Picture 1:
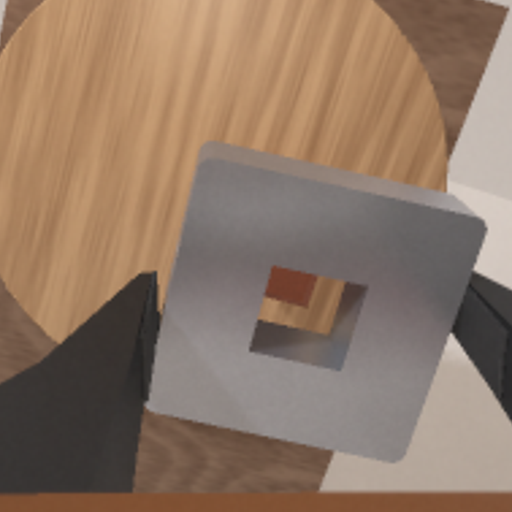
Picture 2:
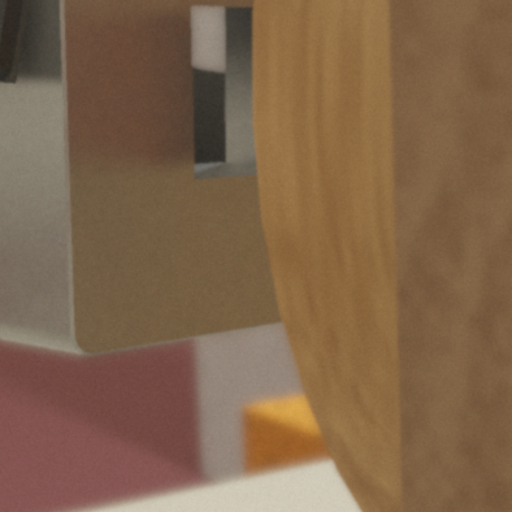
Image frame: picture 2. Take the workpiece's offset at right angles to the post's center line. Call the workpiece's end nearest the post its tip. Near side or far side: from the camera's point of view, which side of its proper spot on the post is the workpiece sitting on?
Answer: Near side
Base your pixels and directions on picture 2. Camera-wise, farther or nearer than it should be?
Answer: Nearer
